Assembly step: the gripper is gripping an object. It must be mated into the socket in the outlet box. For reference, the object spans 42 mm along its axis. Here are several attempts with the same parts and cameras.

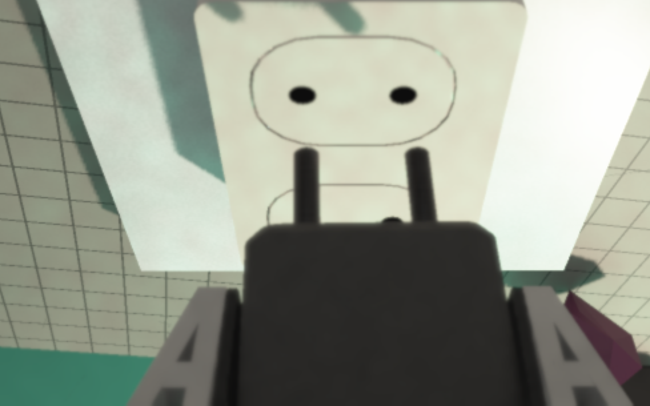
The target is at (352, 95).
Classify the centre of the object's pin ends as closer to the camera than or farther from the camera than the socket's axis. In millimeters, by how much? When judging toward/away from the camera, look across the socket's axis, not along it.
1.5 mm closer
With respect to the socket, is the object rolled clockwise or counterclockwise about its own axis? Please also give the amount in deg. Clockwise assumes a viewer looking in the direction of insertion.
5° clockwise
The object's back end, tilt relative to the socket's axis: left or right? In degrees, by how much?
2° right
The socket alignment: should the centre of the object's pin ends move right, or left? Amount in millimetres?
1.4 mm left
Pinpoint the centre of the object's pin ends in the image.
(361, 150)

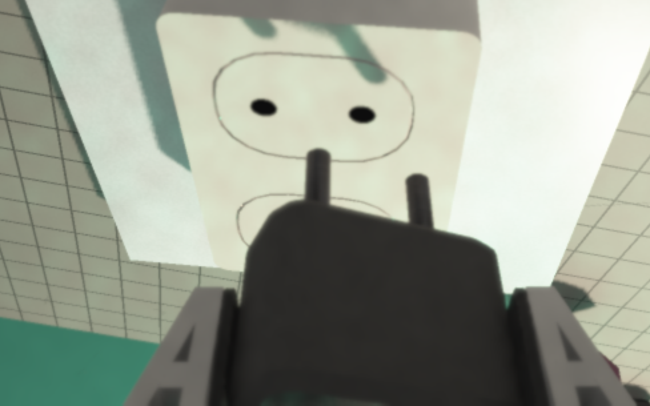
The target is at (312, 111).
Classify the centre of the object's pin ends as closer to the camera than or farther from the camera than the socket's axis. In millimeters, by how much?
1.3 mm closer
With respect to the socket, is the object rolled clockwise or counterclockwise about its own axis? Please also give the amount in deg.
22° clockwise
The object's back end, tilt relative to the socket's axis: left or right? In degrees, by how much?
5° right
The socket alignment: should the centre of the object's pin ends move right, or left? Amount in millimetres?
11.5 mm left
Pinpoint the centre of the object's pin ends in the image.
(368, 166)

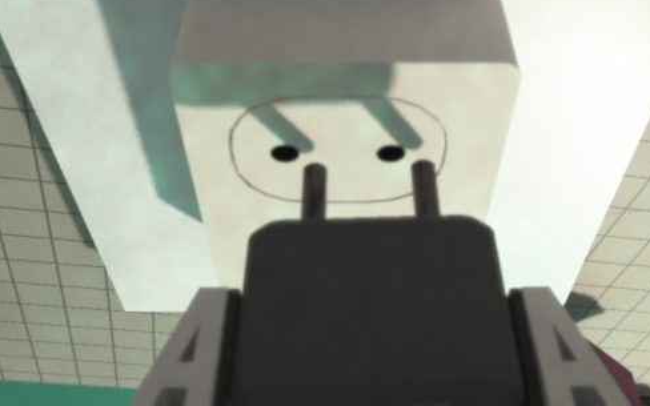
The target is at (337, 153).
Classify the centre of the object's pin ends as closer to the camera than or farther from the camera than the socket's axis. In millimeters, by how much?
0.7 mm farther
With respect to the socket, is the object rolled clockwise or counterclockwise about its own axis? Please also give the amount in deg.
3° counterclockwise
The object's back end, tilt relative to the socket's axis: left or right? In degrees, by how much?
0°
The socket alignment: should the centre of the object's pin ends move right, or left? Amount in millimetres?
5.5 mm left
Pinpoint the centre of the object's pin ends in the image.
(368, 166)

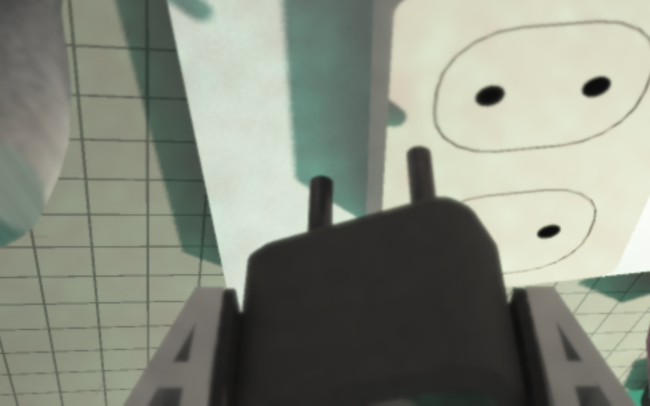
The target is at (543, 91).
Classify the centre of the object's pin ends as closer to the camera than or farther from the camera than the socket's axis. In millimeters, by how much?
3.1 mm farther
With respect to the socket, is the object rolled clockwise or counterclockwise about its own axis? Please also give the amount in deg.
27° counterclockwise
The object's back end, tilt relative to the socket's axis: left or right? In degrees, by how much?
7° left
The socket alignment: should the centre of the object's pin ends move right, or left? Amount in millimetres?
32.9 mm right
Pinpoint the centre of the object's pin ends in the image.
(368, 166)

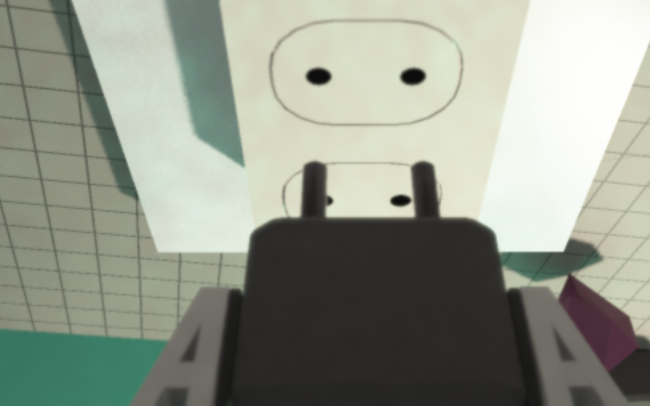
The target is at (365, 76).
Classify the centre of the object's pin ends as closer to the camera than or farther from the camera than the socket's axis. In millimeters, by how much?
0.0 mm
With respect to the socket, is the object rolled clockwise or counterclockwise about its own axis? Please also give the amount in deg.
0°
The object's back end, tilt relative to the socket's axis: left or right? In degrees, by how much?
0°
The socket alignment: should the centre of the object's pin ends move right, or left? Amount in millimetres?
0.0 mm
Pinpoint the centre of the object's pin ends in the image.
(368, 166)

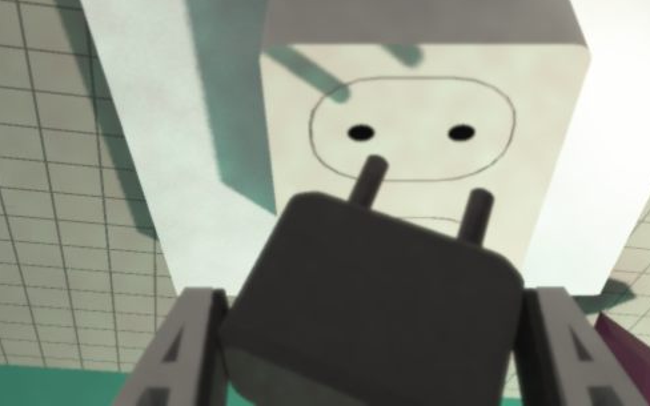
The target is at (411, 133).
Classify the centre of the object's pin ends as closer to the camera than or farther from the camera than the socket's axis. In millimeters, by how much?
0.9 mm closer
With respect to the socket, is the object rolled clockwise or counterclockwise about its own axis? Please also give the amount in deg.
0°
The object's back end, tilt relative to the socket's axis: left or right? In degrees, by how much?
21° left
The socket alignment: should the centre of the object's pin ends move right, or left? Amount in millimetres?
2.5 mm left
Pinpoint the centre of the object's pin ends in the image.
(429, 177)

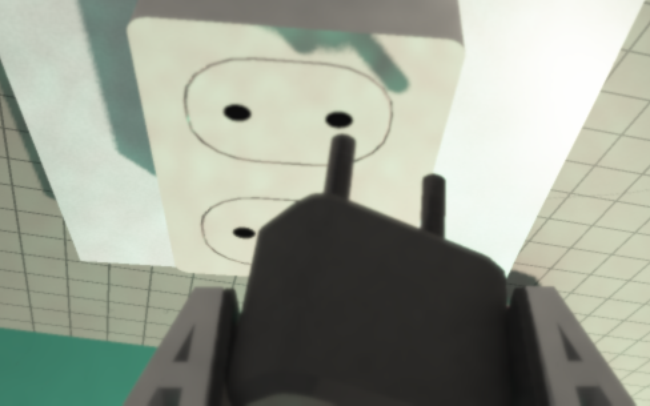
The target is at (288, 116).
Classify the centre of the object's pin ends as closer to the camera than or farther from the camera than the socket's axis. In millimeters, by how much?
1.9 mm closer
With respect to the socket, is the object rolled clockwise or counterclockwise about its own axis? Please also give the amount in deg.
28° clockwise
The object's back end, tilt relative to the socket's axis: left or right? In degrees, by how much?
5° left
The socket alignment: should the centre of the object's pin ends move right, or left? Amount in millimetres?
18.7 mm left
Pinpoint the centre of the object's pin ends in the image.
(390, 158)

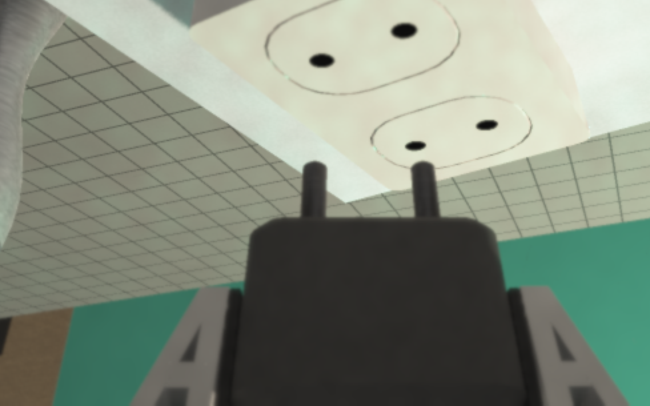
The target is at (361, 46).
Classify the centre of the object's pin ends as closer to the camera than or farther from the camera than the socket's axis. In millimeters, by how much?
0.4 mm farther
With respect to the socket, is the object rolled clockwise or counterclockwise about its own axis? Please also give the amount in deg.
31° clockwise
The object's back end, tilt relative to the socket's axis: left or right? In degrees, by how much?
1° left
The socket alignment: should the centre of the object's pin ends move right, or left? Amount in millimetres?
0.2 mm left
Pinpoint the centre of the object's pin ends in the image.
(368, 166)
